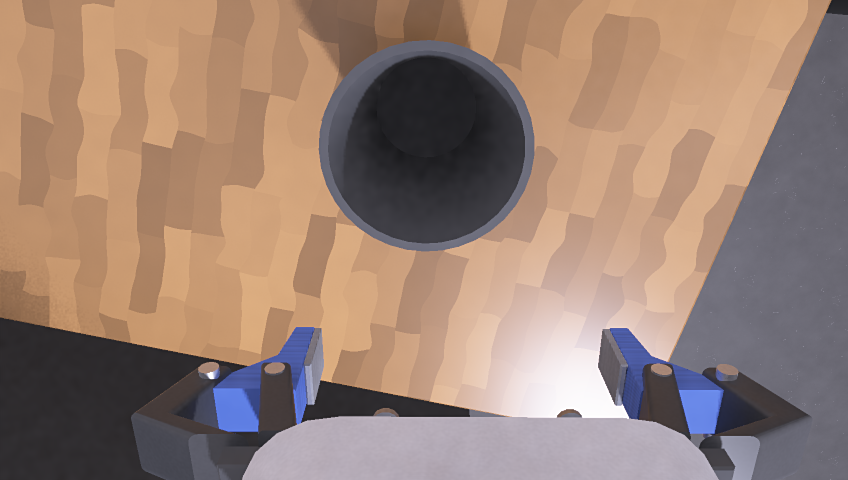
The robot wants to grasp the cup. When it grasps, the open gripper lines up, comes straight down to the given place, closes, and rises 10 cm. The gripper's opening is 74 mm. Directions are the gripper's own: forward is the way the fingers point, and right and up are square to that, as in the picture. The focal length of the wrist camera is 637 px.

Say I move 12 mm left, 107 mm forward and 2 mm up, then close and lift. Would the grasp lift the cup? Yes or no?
No
